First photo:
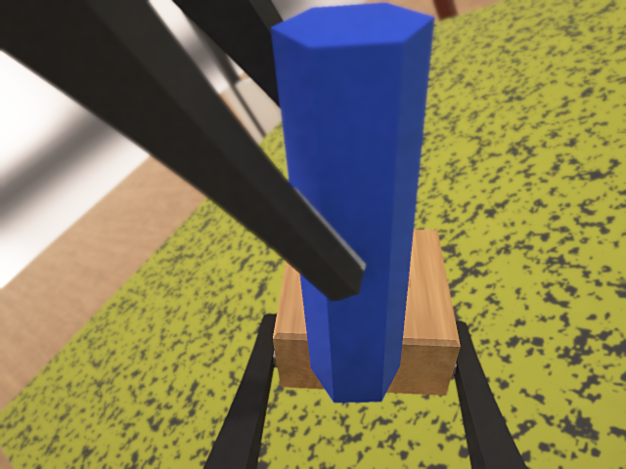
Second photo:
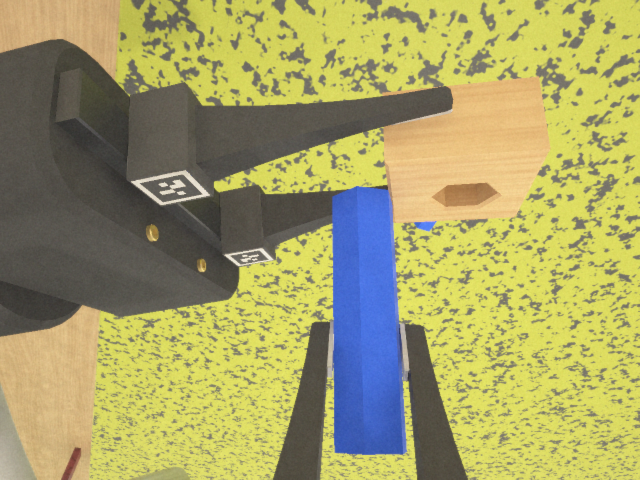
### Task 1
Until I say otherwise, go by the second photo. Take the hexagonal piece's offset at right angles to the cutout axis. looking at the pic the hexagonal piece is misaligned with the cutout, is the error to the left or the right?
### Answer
to the left
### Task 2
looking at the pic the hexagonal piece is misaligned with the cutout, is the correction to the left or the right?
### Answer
to the right
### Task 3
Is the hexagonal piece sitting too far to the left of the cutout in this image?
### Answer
Yes
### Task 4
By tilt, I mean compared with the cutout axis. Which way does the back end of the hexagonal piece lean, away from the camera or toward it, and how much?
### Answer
Toward the camera, 2 degrees.
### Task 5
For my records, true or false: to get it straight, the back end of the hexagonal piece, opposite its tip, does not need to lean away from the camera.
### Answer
False
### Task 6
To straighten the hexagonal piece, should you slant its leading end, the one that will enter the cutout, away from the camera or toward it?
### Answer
toward
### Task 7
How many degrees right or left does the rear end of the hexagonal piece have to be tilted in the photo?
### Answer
2° left.
